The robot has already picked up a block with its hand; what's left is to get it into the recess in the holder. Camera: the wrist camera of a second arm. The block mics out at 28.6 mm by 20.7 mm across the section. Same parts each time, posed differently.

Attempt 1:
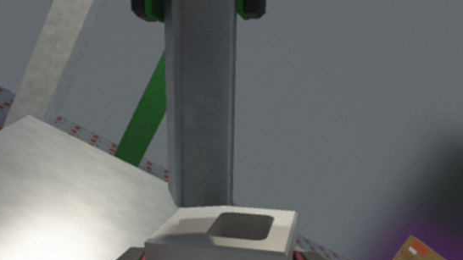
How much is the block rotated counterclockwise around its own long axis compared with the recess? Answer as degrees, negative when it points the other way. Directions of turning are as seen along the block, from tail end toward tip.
+26
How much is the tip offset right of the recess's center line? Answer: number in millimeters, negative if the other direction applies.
-17
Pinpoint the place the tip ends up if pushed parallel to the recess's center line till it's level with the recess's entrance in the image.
(198, 227)
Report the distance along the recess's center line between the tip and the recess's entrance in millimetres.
13 mm

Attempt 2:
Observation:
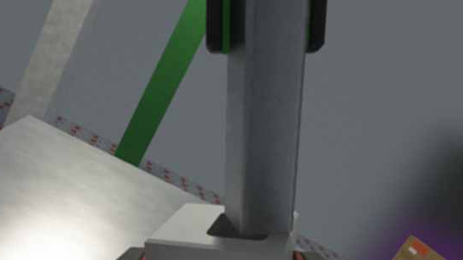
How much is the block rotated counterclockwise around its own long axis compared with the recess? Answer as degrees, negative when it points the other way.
+26
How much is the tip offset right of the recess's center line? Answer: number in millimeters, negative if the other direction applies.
+6
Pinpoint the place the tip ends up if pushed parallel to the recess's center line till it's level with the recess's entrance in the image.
(256, 224)
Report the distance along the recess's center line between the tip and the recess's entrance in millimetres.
2 mm

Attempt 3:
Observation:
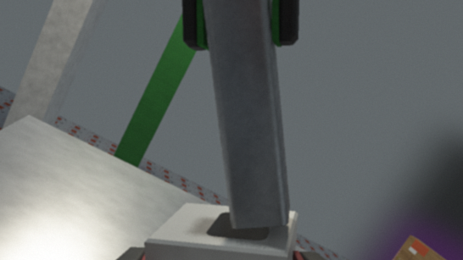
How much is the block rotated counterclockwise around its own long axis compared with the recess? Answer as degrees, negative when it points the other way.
+4
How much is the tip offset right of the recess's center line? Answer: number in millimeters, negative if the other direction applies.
+8
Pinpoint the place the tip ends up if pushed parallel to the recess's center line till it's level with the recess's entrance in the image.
(261, 226)
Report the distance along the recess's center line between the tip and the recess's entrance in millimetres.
4 mm

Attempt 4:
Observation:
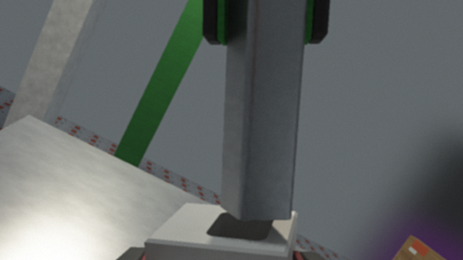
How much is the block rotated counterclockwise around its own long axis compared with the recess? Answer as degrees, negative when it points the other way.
+28
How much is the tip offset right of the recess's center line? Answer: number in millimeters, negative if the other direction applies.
+4
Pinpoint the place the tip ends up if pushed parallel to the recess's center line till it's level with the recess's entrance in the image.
(253, 225)
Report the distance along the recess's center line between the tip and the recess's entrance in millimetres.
5 mm

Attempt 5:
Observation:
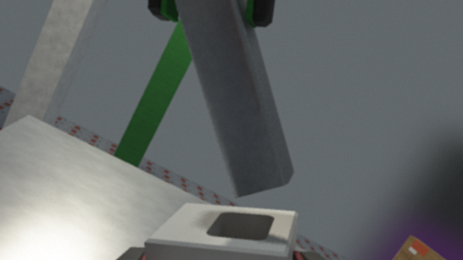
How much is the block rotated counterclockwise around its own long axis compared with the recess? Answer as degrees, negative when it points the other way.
0
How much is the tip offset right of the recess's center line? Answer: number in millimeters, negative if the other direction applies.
+9
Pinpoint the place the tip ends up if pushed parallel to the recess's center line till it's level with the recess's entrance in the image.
(263, 222)
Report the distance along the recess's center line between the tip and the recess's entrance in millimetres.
16 mm

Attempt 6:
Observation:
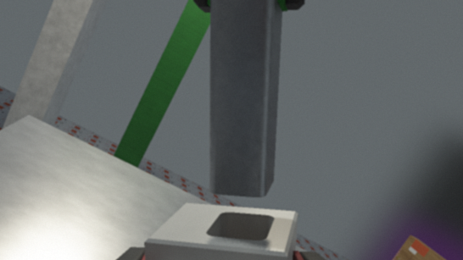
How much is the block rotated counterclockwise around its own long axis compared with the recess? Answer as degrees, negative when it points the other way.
0
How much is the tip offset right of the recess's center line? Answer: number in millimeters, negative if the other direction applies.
0
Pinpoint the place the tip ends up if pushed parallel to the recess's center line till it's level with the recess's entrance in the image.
(241, 225)
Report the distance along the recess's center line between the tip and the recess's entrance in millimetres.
16 mm

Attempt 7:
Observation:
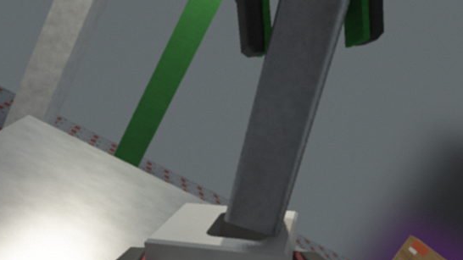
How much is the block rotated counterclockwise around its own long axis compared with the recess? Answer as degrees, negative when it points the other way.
0
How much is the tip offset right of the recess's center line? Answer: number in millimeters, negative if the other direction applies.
+5
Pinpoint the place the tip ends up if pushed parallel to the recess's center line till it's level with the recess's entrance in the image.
(255, 226)
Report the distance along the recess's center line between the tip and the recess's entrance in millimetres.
4 mm

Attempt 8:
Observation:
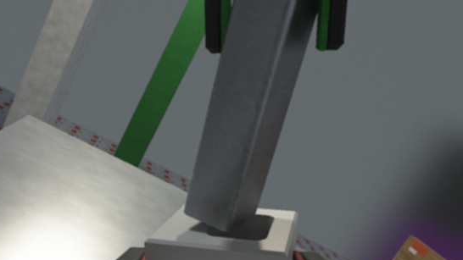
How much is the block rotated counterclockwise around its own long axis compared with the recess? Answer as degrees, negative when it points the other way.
-14
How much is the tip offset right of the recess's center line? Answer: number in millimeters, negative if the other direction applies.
-8
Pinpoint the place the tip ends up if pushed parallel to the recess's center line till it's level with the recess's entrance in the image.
(220, 222)
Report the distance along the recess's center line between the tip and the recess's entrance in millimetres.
4 mm
